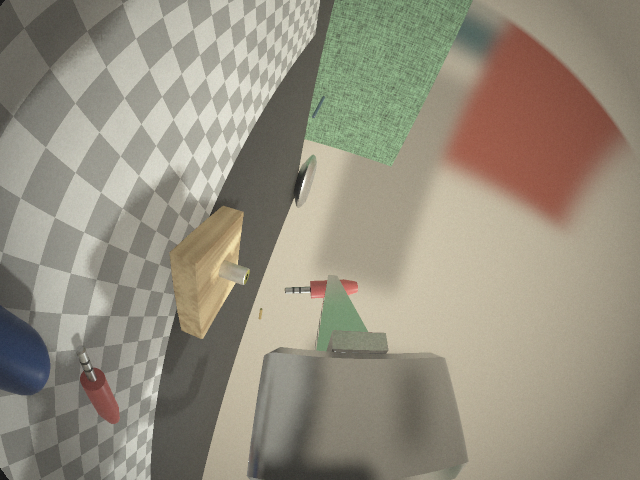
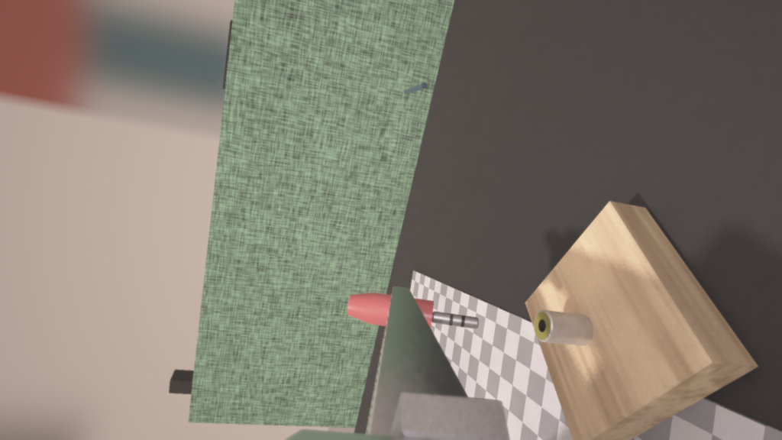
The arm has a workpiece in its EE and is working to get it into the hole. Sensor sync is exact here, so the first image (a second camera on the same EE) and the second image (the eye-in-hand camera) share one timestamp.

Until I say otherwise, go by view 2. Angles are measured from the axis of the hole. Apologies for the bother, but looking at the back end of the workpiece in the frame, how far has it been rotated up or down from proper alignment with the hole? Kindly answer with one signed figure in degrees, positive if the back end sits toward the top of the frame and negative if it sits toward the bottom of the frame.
+2.5°

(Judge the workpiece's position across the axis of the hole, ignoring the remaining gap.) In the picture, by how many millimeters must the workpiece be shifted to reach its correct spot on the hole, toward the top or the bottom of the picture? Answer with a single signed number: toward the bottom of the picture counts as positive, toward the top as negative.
-1.2 mm

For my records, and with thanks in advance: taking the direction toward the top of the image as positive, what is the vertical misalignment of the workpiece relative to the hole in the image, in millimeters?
-1.2 mm

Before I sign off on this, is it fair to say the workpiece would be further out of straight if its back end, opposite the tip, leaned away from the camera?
Yes
